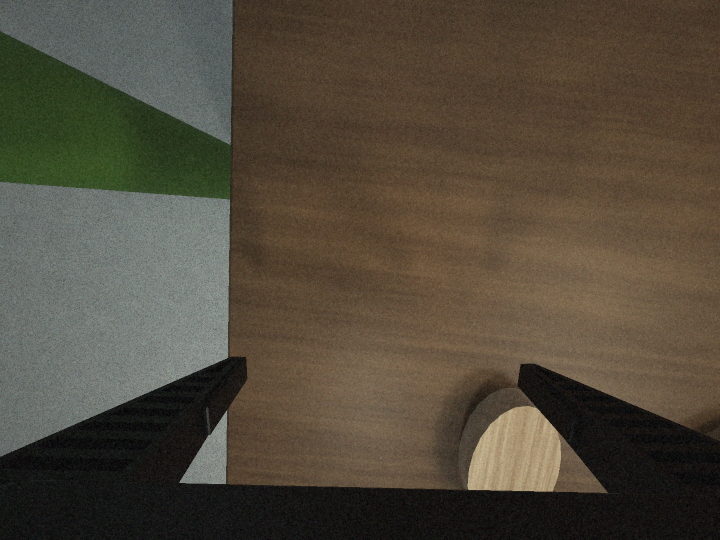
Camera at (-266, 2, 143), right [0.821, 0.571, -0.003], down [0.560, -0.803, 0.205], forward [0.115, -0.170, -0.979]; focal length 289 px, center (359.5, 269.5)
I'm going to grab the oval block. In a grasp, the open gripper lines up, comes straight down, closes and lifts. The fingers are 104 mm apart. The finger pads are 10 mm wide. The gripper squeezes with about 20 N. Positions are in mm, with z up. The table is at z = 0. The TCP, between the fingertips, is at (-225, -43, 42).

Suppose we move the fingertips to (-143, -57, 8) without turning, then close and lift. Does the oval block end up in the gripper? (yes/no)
yes

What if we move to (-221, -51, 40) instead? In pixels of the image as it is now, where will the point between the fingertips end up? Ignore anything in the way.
(378, 389)

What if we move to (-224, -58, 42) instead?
(362, 400)

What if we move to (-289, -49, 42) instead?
(229, 291)
